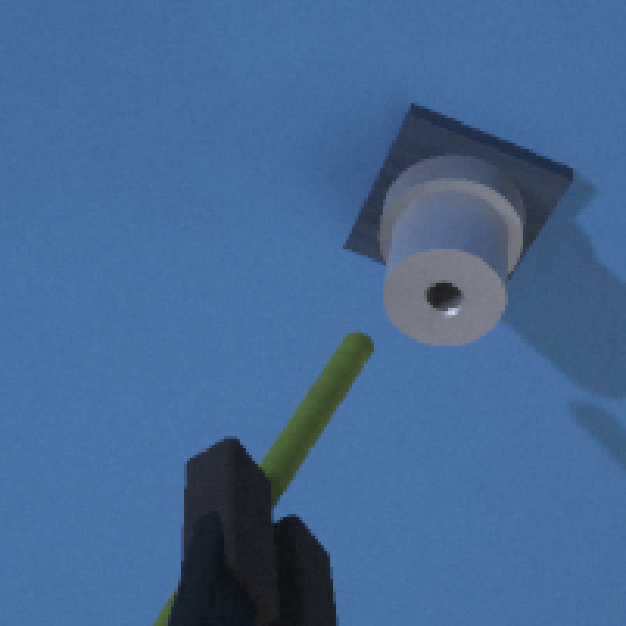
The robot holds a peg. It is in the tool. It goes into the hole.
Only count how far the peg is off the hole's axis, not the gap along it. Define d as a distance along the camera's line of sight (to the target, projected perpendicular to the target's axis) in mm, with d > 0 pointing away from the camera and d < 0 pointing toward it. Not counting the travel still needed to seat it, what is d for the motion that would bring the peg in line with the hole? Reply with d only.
-5.1
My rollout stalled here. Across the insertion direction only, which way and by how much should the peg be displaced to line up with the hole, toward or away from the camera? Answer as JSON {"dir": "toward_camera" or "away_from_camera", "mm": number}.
{"dir": "toward_camera", "mm": 5.1}
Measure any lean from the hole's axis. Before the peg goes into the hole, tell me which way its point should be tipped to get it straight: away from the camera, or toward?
Toward
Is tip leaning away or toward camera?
away
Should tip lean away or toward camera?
toward
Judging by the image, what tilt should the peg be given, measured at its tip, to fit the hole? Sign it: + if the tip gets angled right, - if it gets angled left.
-15.0°
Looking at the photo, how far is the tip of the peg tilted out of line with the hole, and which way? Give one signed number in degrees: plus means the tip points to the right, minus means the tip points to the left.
15.0°
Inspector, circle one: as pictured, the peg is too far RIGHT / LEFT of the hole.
Left
